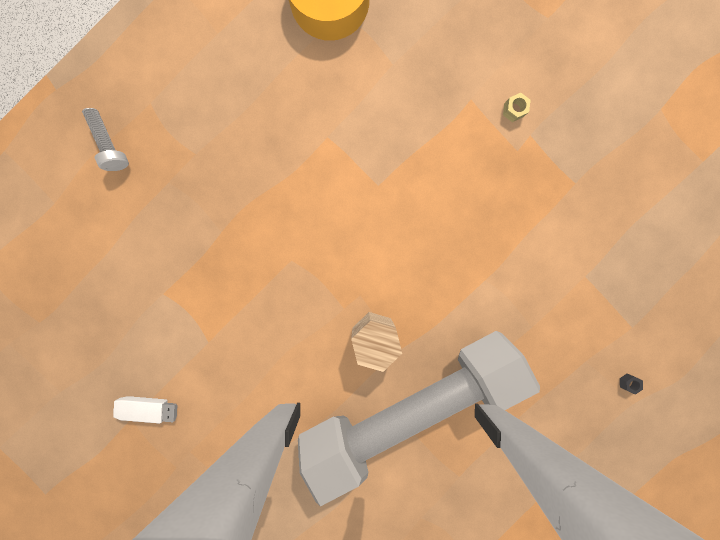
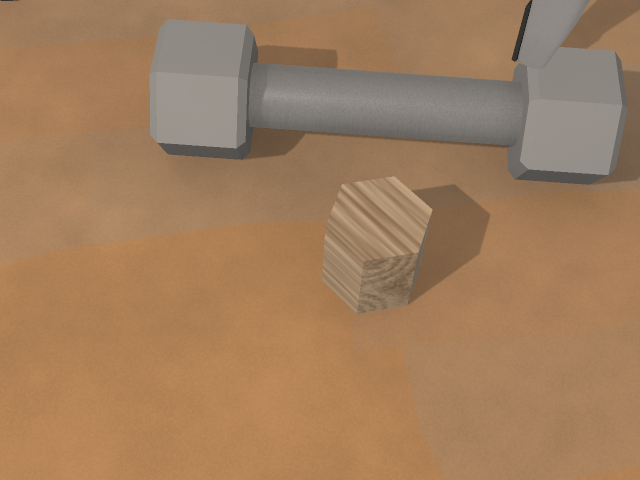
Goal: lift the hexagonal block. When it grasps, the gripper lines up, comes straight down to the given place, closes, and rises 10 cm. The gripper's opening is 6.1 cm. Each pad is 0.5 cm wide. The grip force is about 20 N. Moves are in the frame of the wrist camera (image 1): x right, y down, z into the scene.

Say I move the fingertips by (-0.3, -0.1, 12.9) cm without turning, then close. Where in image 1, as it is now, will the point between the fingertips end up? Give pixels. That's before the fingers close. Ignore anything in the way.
(368, 331)

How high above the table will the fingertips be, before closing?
0.7 cm

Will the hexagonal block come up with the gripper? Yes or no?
Yes
